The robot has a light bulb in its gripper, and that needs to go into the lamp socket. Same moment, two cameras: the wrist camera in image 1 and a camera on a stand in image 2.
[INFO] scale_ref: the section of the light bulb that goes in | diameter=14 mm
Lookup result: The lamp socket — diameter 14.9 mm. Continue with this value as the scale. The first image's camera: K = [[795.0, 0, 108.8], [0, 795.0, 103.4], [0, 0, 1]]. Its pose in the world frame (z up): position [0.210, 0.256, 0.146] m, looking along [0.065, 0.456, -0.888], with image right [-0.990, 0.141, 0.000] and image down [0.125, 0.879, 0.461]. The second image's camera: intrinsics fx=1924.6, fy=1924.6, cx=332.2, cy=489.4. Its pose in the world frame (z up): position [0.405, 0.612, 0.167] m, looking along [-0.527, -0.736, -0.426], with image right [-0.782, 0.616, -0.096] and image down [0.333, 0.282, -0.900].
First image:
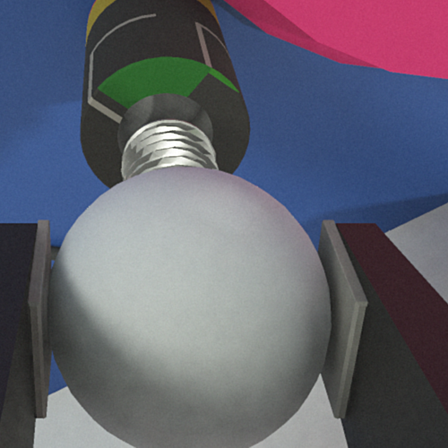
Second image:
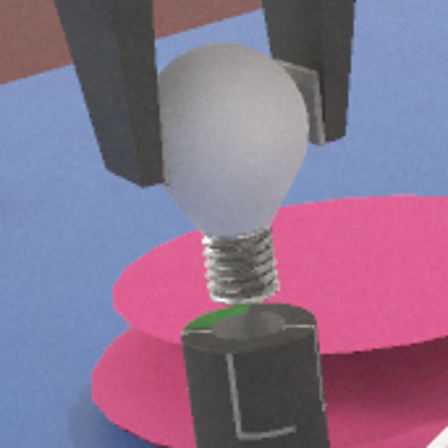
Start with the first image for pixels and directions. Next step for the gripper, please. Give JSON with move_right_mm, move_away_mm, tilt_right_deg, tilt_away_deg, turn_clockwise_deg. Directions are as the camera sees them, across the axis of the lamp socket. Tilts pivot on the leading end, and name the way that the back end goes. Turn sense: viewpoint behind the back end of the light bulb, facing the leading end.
{"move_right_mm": 0.0, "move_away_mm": 0.1, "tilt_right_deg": 0, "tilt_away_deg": 0, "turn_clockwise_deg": 0}
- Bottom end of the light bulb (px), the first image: [168, 157]
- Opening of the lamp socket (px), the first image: [165, 135]
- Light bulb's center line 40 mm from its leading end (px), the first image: [192, 358]
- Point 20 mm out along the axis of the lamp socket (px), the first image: [174, 210]
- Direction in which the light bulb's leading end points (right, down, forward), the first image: [0.00, -0.46, 0.89]
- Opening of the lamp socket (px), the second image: [248, 325]
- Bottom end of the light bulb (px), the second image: [244, 293]
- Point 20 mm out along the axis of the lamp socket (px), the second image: [236, 226]
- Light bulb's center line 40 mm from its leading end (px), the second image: [219, 88]
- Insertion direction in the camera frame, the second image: [0.10, 0.90, 0.43]
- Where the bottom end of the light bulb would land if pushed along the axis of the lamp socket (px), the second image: [248, 325]
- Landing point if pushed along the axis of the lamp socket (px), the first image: [165, 135]
